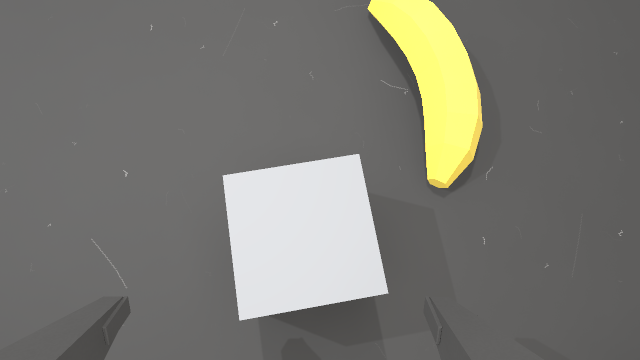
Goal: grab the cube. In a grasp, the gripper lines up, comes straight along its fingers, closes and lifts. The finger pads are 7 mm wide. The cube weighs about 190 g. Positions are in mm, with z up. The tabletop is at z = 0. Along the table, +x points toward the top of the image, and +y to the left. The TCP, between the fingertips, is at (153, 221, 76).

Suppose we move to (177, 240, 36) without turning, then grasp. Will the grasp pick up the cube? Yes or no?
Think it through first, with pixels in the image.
Open fingertips: (130, 245) and (355, 246)
Their height above the table: 36 mm
Way in: a finger hits the cube at (364, 290).
Answer: No

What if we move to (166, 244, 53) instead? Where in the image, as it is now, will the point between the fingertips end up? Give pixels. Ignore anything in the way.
(226, 268)

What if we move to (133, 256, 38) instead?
(202, 349)

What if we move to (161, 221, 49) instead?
(283, 281)

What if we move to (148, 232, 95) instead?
(235, 325)
